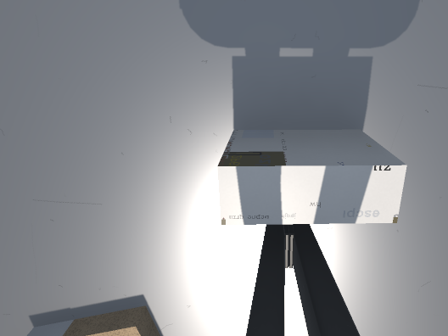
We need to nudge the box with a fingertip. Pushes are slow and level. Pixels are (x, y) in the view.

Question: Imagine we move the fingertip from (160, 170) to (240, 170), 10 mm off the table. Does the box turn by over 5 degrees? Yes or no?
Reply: No
